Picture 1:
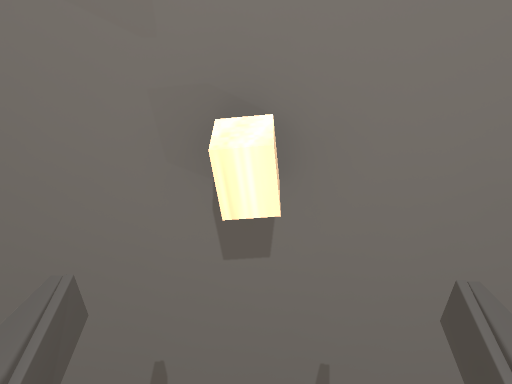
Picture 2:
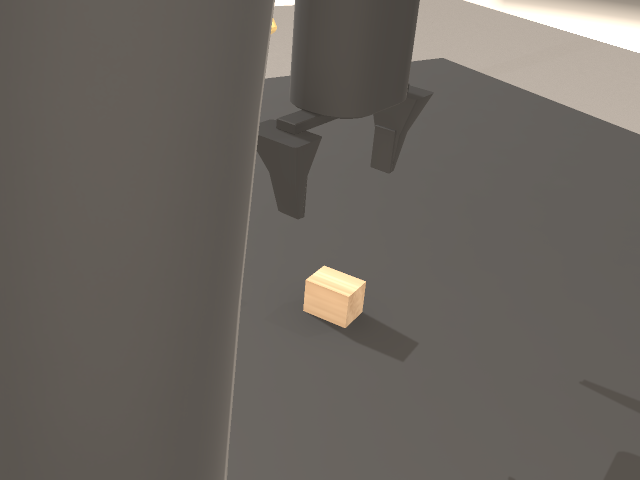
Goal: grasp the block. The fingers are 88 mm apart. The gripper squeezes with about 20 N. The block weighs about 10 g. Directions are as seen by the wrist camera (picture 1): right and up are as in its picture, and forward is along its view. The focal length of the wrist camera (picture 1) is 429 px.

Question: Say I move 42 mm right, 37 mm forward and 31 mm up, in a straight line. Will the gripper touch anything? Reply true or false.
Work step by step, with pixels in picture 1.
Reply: Path of the gripper's tip: (263, 297) to (388, 174)
Height above the table: 82 mm to 33 mm
Nothing is in the way.
Answer: false
